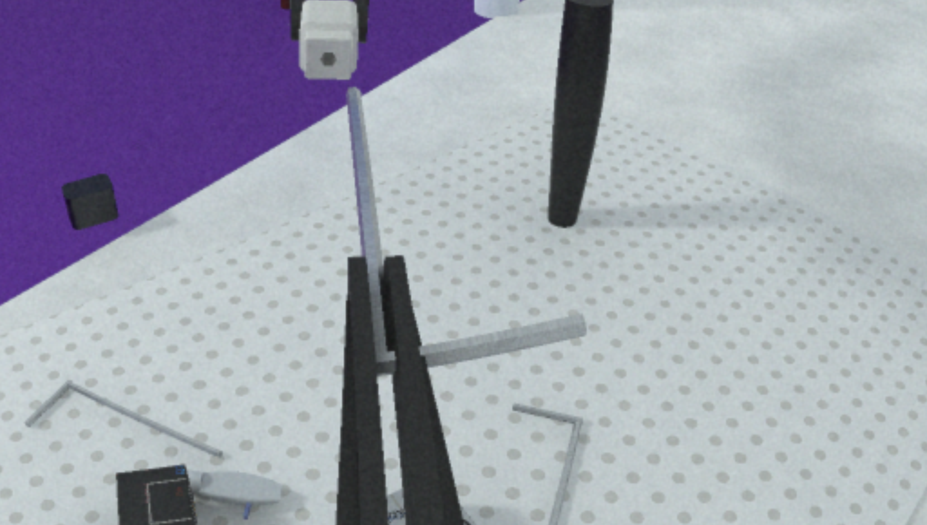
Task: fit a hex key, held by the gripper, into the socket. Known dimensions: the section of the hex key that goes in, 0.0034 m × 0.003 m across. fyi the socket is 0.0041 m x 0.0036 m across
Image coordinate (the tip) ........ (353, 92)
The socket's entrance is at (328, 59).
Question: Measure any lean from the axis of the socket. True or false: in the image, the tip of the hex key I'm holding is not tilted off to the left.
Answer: False
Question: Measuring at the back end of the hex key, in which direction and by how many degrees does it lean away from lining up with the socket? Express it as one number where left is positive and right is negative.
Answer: -2°
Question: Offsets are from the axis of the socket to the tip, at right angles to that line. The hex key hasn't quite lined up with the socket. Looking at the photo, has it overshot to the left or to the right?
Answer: It has overshot to the right.
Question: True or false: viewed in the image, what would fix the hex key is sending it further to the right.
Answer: False
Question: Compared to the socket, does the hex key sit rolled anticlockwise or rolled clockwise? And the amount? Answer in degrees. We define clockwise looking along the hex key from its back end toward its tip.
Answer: Unclear from this view: probably between 12° clockwise and 21° anticlockwise. I'd look again from closer, or from another side.
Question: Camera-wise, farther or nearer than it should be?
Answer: Farther
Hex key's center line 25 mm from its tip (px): (360, 149)
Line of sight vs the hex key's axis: 28°
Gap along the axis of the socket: 10.8 mm
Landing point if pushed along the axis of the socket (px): (352, 72)
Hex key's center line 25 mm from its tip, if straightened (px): (355, 149)
